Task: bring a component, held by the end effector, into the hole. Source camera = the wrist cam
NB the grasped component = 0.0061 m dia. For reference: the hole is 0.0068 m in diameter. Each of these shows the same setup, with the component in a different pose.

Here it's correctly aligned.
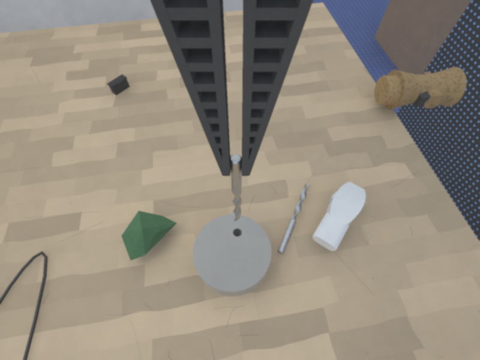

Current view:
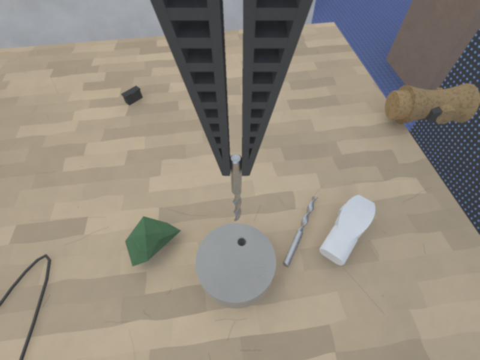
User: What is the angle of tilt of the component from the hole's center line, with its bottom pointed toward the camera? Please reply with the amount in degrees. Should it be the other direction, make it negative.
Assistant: -4

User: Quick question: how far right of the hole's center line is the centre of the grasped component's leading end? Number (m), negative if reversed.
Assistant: -0.003

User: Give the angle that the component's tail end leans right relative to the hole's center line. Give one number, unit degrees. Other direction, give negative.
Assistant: 1
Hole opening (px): (241, 241)

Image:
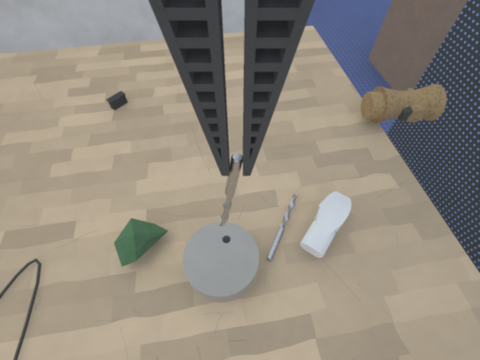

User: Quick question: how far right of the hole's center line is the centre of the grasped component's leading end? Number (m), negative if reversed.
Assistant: -0.002

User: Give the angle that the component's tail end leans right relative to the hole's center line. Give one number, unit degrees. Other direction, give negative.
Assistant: 9
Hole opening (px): (226, 239)

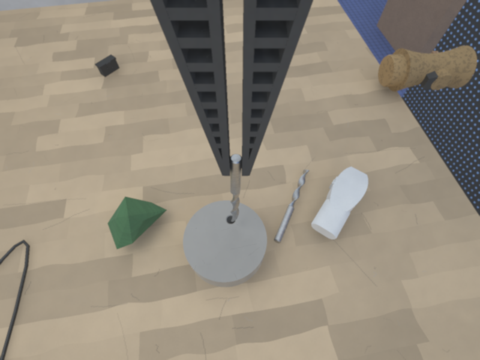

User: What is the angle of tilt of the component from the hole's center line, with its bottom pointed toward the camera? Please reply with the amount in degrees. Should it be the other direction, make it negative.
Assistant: 2

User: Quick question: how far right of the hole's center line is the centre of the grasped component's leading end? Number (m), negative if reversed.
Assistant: 0.003

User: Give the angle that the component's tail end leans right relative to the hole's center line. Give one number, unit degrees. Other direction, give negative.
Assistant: 2
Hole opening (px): (231, 219)

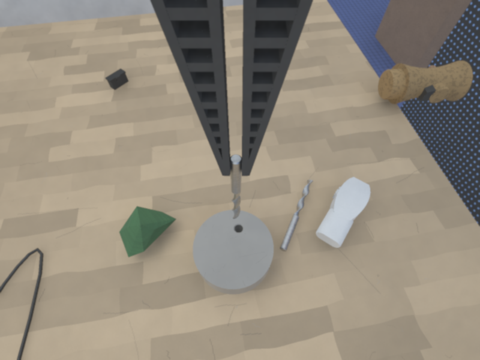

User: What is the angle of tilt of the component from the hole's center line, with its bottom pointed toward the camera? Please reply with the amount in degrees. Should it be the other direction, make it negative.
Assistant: -2

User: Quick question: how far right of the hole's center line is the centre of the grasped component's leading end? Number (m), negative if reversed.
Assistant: -0.002

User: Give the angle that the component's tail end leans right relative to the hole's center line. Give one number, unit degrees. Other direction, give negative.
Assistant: 1
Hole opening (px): (238, 228)

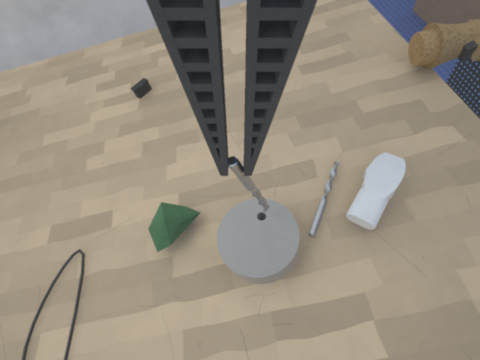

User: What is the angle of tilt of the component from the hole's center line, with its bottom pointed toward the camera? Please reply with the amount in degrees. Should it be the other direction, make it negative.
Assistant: -5

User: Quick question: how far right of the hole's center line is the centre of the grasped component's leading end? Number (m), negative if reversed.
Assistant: 0.005

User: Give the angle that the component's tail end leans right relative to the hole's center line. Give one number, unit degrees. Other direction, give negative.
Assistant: -9
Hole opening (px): (261, 216)

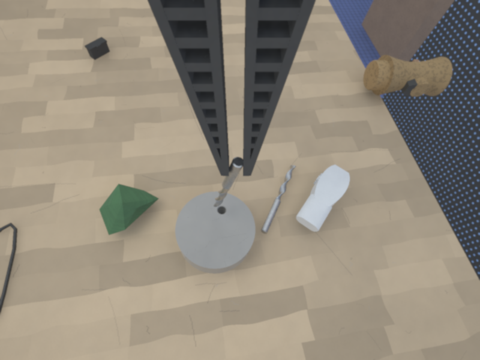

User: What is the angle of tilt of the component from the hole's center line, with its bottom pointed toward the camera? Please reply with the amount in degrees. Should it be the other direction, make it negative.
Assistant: -6

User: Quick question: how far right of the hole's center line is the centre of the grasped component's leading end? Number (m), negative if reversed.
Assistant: -0.004

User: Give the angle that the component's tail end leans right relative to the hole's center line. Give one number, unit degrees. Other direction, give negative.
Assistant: 8
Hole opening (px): (221, 209)

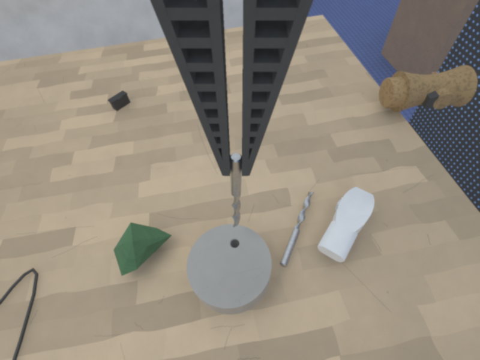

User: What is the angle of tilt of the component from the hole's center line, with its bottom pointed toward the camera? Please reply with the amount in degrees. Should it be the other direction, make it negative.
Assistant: -1

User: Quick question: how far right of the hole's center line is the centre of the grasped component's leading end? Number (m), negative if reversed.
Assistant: 0.003

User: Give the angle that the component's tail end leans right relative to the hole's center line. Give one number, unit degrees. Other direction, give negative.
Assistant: 4
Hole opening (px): (234, 243)
